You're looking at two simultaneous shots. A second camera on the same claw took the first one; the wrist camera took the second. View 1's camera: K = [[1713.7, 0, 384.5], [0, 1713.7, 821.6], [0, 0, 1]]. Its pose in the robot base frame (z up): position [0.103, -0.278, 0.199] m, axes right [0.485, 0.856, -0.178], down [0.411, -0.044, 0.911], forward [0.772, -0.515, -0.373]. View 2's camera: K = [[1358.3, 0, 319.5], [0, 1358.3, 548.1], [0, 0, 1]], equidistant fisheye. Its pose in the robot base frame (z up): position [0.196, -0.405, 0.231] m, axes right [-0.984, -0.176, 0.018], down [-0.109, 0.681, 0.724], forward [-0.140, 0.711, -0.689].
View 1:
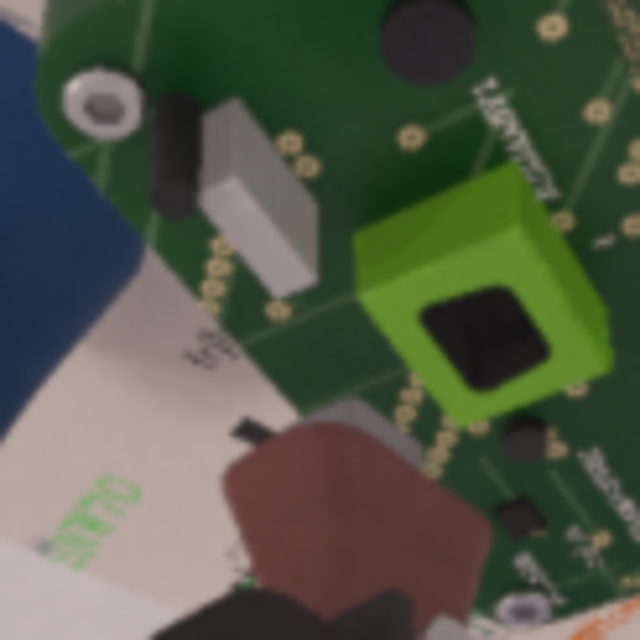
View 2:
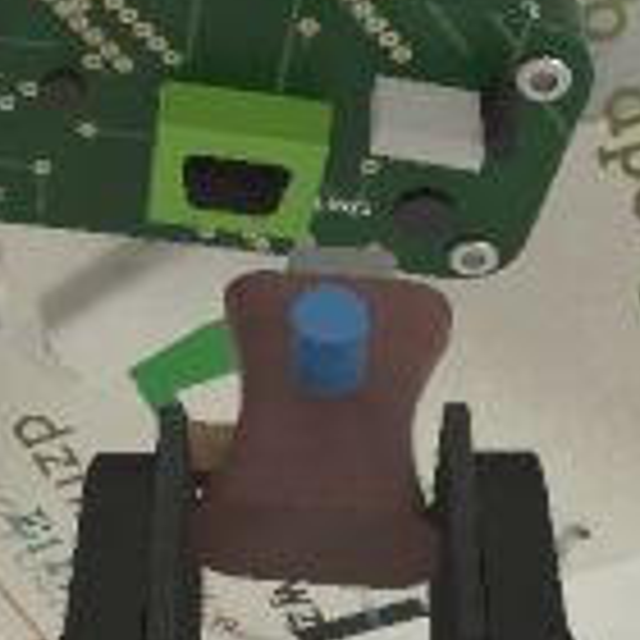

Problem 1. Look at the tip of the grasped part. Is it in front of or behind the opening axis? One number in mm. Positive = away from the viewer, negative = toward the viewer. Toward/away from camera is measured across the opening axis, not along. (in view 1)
-6

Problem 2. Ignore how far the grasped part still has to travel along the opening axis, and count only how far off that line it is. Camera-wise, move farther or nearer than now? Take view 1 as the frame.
Farther

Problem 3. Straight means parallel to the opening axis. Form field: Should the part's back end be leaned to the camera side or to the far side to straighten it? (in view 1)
The back end should be leaned 3° to the camera side.

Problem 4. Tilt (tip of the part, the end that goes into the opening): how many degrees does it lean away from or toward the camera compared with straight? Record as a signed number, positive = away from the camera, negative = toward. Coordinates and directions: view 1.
-3°

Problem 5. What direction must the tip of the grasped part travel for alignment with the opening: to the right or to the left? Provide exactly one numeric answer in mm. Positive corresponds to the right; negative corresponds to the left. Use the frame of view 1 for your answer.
+10

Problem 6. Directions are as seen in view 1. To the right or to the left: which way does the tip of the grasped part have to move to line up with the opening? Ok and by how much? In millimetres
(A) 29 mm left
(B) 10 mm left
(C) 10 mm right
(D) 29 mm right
C

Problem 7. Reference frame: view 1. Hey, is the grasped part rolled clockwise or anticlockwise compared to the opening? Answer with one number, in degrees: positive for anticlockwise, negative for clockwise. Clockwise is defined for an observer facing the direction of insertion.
+10

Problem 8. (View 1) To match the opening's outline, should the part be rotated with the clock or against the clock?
with

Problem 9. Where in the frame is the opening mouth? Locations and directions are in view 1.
(488, 338)

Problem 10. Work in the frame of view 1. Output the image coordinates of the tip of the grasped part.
(356, 441)

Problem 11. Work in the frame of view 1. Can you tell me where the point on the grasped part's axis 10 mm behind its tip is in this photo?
(363, 566)

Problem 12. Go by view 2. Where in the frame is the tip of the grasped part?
(342, 270)

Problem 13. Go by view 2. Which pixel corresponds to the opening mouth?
(234, 187)

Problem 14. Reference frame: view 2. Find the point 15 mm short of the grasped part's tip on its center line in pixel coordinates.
(327, 405)

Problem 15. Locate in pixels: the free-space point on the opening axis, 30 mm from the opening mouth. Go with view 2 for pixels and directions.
(212, 438)

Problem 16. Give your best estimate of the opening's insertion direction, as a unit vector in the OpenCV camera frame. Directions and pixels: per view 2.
[0.02, -0.86, 0.51]

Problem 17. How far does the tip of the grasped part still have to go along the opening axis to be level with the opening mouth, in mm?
15 mm

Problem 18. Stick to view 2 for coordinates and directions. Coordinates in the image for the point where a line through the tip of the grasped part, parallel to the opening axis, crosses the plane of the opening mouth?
(344, 157)

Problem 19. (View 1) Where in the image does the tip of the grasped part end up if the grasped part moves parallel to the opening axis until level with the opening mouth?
(353, 282)
